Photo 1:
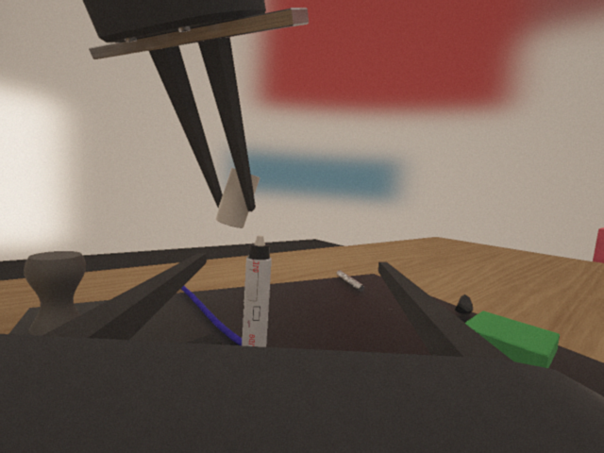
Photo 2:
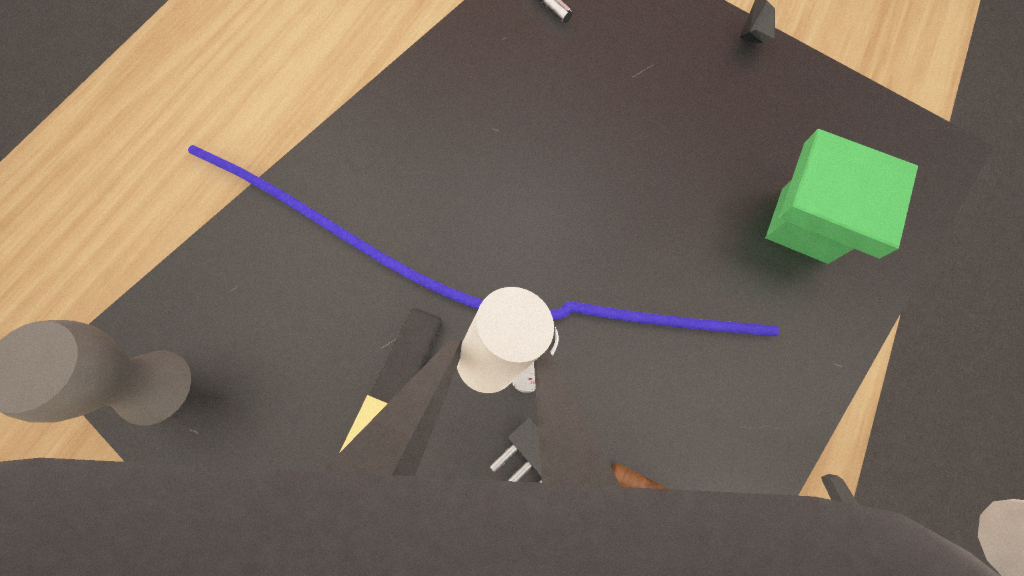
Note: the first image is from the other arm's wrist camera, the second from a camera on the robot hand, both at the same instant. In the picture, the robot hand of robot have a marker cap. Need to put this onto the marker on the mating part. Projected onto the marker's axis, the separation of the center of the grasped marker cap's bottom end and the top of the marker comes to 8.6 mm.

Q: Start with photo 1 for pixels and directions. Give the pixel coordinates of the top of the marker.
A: (260, 236)
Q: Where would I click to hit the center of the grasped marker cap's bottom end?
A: (229, 223)
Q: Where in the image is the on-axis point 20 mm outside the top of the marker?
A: (261, 208)
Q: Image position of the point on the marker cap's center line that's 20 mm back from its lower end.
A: (238, 196)
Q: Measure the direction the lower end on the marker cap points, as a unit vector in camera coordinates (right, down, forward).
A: [-0.33, 0.94, 0.11]
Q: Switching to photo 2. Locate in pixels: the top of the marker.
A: (537, 326)
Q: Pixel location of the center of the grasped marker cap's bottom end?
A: (487, 362)
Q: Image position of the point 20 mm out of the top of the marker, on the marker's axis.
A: (540, 310)
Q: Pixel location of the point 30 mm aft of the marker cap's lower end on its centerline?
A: (509, 332)
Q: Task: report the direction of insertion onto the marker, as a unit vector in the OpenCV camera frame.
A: [0.00, 0.32, 0.95]
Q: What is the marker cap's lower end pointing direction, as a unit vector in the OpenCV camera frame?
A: [-0.25, 0.40, 0.88]
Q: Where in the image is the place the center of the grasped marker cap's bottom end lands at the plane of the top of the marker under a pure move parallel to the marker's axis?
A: (488, 366)
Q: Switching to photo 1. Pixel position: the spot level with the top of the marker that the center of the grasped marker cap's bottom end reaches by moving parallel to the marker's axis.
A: (229, 235)
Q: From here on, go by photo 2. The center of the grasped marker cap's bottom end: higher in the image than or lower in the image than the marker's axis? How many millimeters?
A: Lower, 14.1 mm
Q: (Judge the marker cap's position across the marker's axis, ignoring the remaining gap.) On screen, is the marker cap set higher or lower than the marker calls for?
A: lower
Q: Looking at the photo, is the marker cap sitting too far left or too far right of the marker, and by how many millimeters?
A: Too far left, 16.9 mm
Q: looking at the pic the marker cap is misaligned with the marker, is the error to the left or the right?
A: to the left
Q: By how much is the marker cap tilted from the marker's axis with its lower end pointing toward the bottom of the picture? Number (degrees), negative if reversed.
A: +5
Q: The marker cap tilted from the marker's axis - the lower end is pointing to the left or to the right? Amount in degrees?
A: Left, 14 deg
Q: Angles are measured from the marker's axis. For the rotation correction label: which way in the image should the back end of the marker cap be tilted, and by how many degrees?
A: Left, 14°
